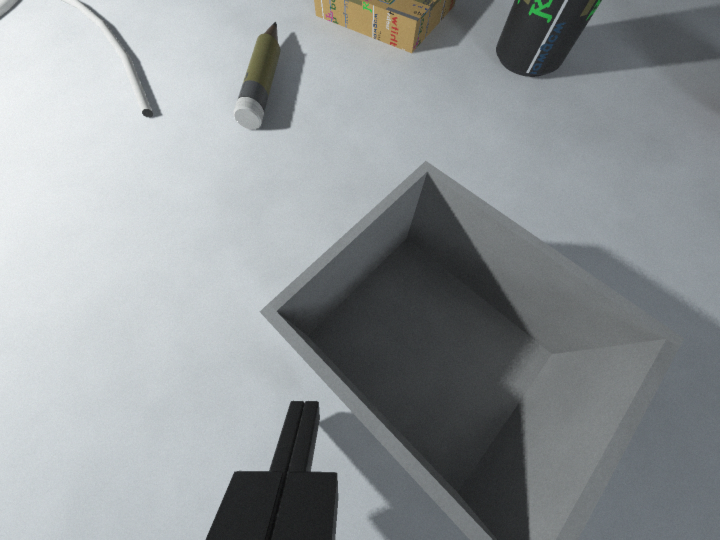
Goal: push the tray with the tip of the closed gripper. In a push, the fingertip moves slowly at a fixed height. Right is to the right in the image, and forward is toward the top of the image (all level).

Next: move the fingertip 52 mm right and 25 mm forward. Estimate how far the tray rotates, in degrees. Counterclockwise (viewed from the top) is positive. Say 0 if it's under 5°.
0

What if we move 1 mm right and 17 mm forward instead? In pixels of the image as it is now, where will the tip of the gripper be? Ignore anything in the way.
(311, 368)

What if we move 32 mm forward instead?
(310, 336)
